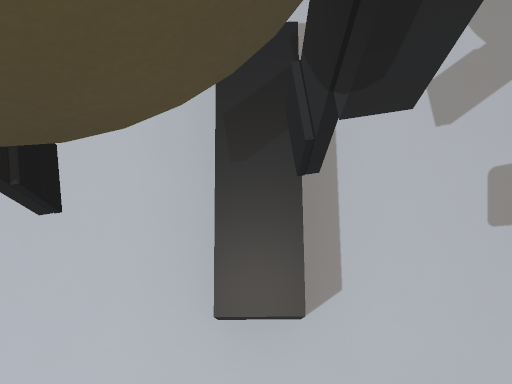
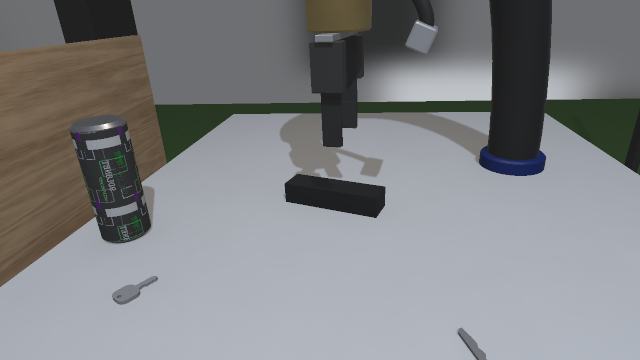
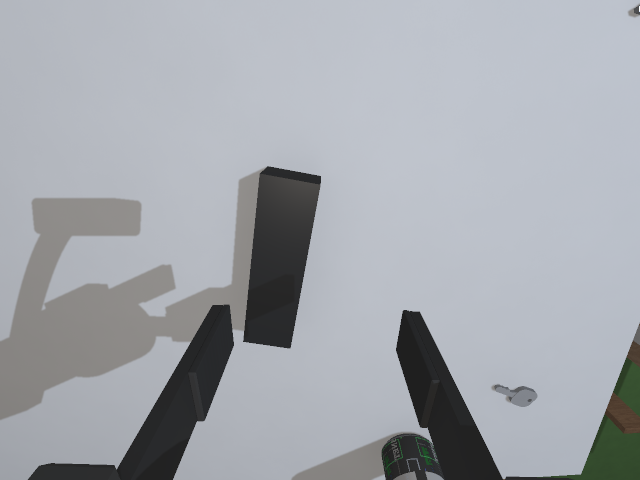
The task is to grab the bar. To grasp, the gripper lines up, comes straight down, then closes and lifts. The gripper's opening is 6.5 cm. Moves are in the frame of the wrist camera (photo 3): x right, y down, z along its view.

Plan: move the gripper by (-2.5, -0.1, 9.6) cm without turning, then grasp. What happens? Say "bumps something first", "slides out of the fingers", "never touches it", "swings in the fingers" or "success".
success

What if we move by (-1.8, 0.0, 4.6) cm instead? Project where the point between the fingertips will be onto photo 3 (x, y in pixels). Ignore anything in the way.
(284, 302)

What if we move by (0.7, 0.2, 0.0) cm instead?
(332, 332)

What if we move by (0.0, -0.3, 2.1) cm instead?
(316, 307)

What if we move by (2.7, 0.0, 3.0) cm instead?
(370, 309)

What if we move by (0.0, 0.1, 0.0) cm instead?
(315, 330)

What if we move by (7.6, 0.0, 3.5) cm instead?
(466, 306)

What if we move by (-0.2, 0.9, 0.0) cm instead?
(310, 351)

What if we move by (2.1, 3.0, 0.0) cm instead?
(369, 404)
